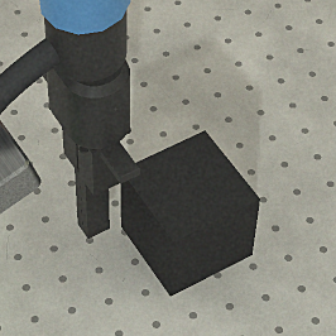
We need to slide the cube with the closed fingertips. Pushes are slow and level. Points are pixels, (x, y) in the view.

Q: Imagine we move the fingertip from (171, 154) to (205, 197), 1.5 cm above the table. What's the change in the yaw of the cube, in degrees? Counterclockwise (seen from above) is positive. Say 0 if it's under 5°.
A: -20
